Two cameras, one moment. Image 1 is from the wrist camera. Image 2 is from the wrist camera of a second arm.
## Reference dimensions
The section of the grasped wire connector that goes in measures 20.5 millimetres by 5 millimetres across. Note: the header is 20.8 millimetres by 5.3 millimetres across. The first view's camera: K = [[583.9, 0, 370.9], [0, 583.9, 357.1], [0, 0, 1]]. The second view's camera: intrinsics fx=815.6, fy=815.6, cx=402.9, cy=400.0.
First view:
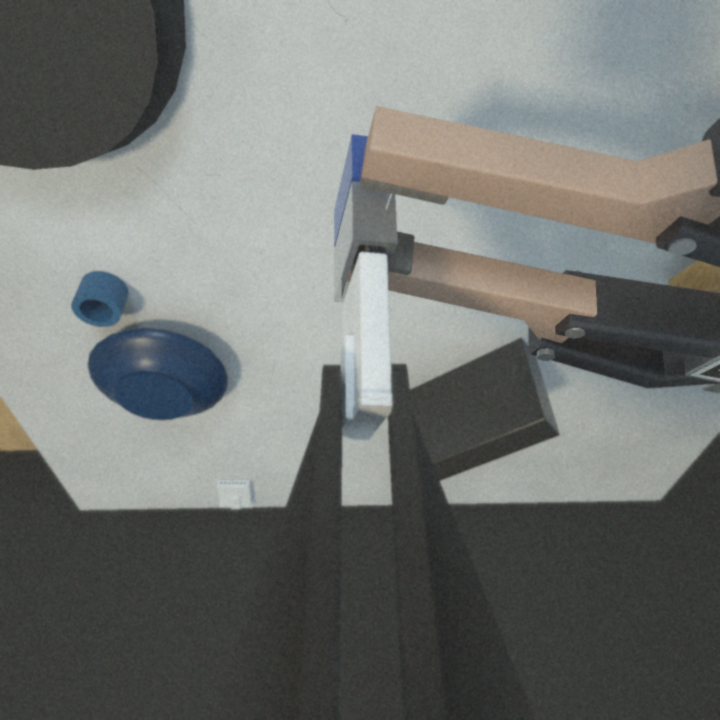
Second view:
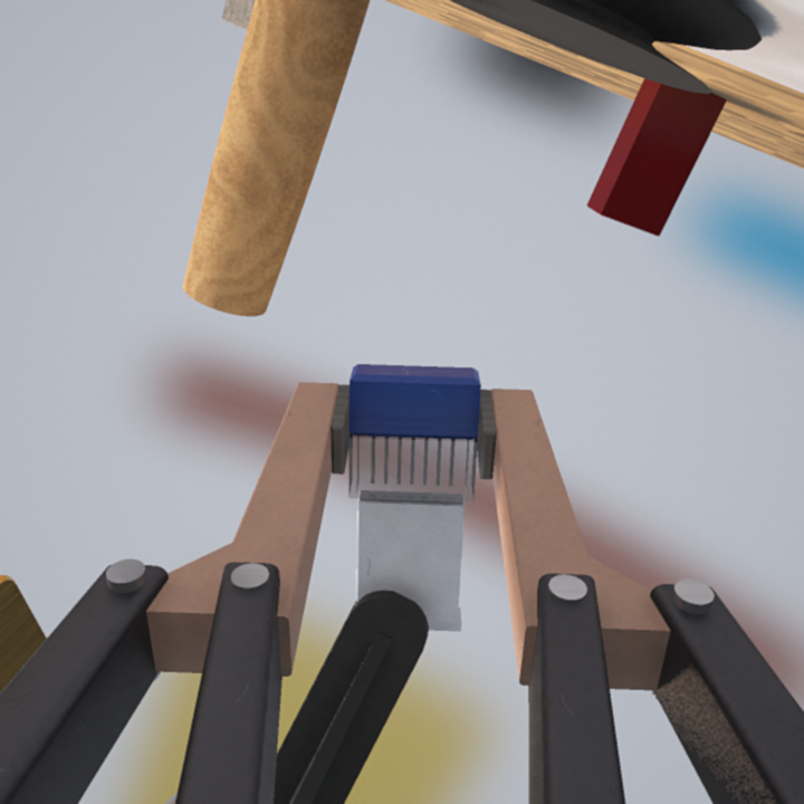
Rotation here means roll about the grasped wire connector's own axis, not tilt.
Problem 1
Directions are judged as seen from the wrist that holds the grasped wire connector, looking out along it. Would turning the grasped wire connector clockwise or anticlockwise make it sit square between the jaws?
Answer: anticlockwise

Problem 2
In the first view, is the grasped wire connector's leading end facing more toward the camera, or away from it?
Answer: away
